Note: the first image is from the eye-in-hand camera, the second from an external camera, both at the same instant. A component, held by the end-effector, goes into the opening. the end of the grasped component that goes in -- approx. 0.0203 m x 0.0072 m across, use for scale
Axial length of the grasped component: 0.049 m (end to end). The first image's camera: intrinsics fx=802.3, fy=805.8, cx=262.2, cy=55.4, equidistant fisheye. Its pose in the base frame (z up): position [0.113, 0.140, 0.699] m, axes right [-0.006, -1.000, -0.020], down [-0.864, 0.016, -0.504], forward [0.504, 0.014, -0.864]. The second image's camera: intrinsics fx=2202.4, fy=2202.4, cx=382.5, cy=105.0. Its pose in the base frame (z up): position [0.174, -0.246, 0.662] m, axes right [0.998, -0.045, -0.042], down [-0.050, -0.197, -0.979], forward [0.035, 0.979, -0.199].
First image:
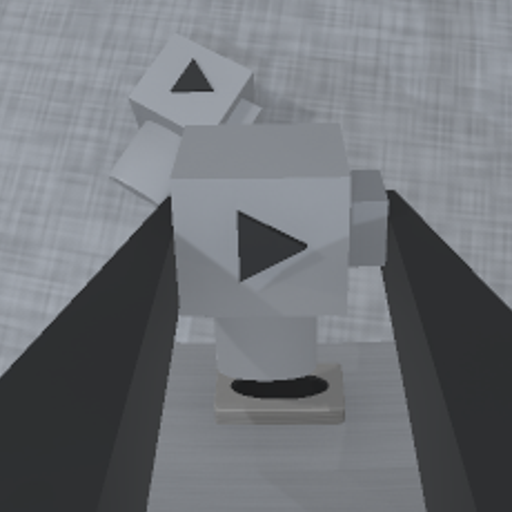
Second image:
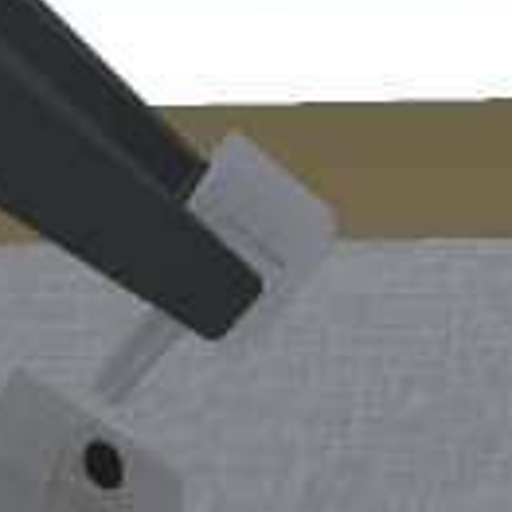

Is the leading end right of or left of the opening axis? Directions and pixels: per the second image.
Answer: left
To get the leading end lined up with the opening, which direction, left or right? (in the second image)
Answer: right
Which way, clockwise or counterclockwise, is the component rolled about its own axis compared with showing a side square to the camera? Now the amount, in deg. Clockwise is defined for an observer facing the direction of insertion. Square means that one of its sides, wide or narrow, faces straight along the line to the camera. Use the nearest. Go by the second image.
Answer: counterclockwise, 8°
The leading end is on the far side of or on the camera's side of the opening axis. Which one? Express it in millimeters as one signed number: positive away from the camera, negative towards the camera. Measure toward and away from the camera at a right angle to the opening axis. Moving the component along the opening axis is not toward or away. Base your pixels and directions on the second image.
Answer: 1.7
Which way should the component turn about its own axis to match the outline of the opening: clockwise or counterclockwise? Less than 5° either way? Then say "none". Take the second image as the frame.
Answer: none
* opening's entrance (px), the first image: [279, 385]
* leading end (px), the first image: [266, 370]
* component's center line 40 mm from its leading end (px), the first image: [262, 196]
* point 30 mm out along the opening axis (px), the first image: [279, 280]
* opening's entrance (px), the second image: [103, 464]
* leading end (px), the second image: [108, 386]
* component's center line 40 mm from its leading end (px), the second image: [249, 225]
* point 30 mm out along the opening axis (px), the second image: [196, 335]
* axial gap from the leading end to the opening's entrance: 12.0 mm
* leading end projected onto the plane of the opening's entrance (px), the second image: [72, 437]
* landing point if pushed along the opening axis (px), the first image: [267, 409]
